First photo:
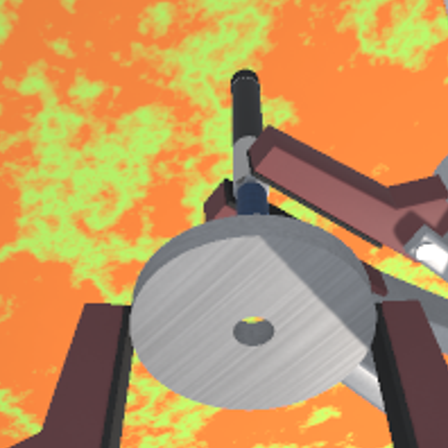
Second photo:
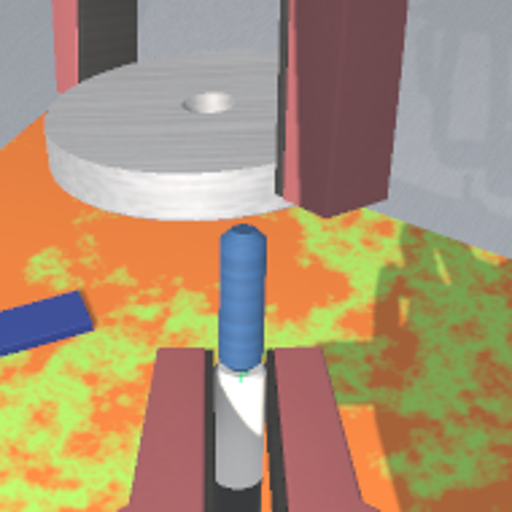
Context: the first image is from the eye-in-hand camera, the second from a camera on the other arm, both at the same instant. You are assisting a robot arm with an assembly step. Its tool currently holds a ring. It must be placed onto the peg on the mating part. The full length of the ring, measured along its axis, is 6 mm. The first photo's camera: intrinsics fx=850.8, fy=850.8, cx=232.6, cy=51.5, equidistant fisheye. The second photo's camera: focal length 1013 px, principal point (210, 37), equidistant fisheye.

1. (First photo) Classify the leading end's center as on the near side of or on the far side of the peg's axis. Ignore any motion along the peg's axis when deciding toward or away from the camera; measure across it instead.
Far side

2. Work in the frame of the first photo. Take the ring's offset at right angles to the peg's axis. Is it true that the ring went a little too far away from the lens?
Yes

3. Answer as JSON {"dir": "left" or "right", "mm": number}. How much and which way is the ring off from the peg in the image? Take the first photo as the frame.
{"dir": "left", "mm": 0.9}

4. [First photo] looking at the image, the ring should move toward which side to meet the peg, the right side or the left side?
the right side

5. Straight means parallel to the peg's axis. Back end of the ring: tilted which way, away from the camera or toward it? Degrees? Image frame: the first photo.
Away from the camera, 6.7°

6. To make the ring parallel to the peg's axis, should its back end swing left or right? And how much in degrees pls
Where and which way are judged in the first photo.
0.6° left

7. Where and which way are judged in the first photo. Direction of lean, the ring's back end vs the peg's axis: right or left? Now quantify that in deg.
0.6° right
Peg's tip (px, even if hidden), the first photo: (254, 247)
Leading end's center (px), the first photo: (252, 308)
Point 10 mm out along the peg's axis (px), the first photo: (256, 278)
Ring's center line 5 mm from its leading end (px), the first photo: (253, 328)
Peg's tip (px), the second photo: (243, 229)
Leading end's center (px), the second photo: (213, 146)
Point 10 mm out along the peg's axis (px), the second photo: (245, 156)
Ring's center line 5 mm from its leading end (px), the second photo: (210, 108)
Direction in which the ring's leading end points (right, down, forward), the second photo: [0.07, 0.95, 0.30]
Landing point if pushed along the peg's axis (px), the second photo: (212, 235)
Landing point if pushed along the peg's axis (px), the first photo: (250, 268)

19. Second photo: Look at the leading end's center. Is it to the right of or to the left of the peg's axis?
Left

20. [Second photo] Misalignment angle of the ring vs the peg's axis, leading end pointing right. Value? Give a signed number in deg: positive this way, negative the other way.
4.7

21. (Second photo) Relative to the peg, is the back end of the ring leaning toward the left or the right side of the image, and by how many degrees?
Toward the left side, 4.7 degrees
